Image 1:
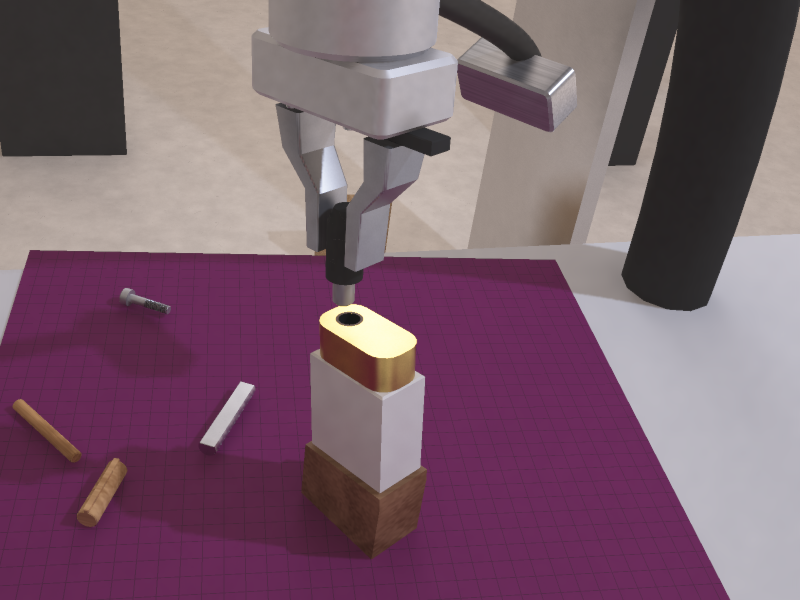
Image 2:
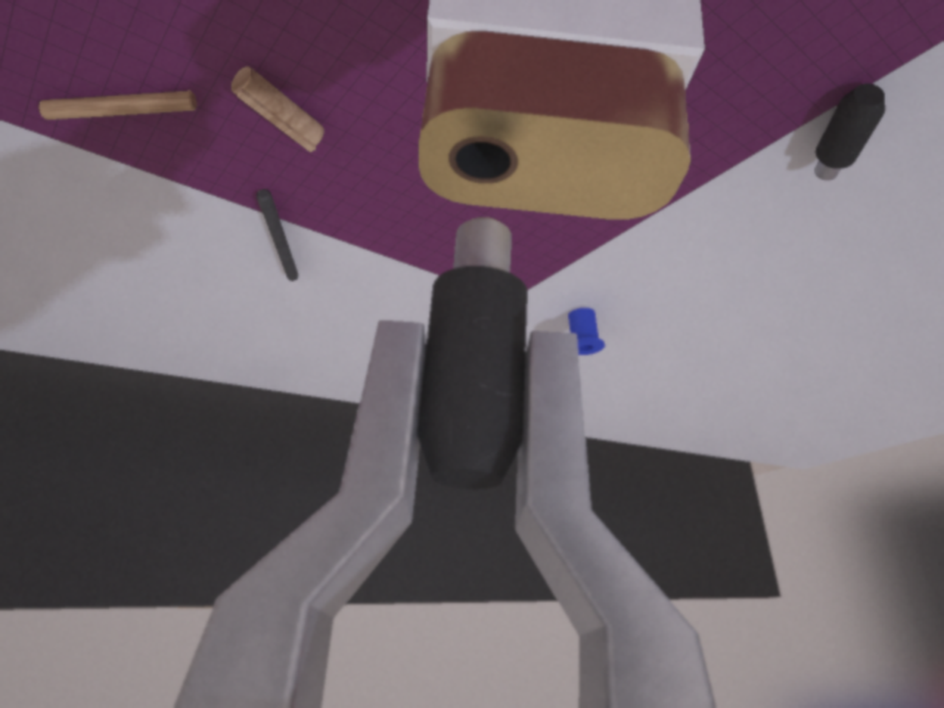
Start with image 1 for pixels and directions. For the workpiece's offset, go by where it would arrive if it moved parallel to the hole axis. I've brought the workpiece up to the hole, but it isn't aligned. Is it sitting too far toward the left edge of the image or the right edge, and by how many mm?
The left edge, 3.0 mm

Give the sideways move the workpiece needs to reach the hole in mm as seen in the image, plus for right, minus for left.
+3.0 mm

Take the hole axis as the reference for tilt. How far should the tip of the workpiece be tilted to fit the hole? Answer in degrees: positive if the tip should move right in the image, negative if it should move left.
+2°

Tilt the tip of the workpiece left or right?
Right

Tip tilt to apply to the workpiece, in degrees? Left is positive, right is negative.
-2°

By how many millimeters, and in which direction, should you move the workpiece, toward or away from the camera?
4.6 mm away from the camera

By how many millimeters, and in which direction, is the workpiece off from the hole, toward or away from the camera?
4.6 mm toward the camera

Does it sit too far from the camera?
No.
